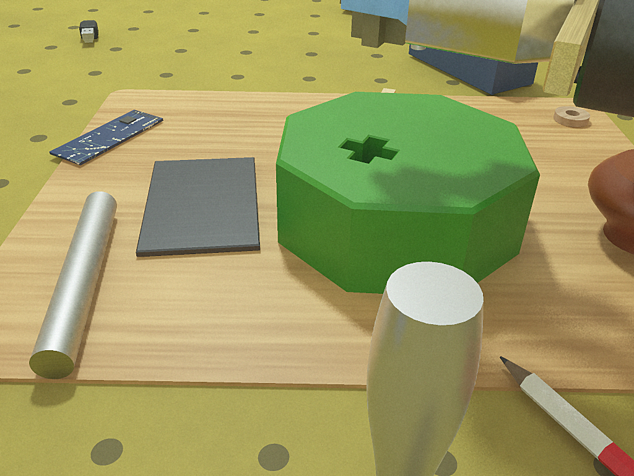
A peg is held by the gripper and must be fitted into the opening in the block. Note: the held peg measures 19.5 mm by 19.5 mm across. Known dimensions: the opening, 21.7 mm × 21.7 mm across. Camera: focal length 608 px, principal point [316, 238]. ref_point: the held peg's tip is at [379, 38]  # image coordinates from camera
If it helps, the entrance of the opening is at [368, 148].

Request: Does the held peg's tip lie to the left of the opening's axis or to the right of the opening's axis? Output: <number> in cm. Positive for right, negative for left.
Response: 0.08
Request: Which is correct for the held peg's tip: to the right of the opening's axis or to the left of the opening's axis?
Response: Right
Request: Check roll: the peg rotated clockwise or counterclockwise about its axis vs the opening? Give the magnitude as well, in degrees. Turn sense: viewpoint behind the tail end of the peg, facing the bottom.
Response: 0.0°
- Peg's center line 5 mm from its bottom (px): [380, 24]
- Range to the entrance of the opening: 24.5 cm
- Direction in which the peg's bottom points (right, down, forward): [-0.02, 0.81, 0.59]
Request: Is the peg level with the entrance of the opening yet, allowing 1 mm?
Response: No
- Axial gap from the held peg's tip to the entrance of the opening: 4.35 cm
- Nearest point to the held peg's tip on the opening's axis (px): [377, 39]
